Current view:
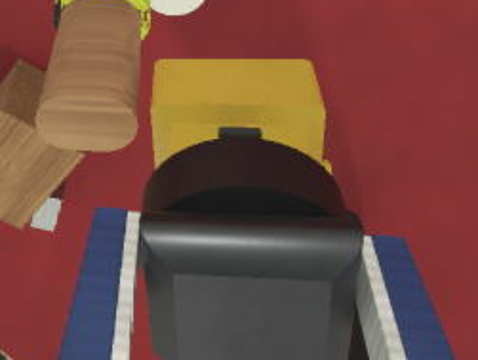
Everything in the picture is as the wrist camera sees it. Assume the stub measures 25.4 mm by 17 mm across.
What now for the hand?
Swing the held attachment's back end 3 degrees to the right and 3 degrees toward the viewer, pivoting on its leading end. Turn it 5 degrees clockwise, as seen from its back end. Move the held attachment 35 mm to the left and 8 mm away from the viewer. Then slide it straight on.

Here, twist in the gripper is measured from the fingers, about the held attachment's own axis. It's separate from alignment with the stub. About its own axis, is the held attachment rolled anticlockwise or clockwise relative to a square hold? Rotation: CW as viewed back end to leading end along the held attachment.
anticlockwise

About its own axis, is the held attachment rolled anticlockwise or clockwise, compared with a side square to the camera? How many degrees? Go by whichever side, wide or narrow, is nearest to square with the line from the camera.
3 degrees clockwise
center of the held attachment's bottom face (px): (232, 104)
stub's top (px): (86, 124)
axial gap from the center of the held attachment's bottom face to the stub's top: 2 mm
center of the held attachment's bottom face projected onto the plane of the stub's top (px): (231, 99)
